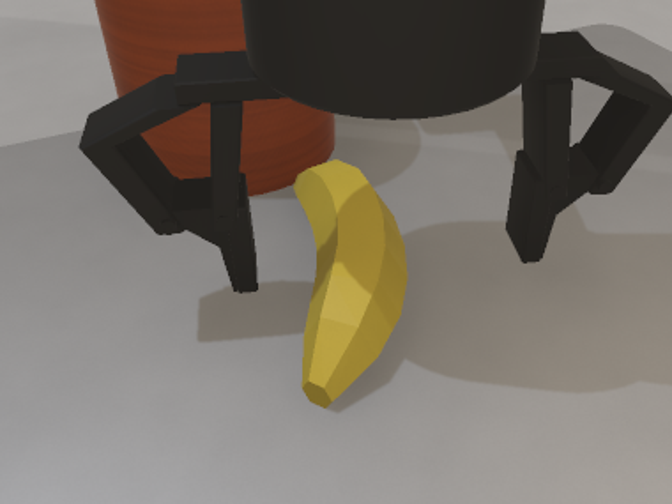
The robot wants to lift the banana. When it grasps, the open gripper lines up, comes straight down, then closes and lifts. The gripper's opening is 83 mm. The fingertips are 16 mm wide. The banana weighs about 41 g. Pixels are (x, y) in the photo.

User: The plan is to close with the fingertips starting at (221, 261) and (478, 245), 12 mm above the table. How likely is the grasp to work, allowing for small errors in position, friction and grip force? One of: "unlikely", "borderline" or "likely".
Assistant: borderline
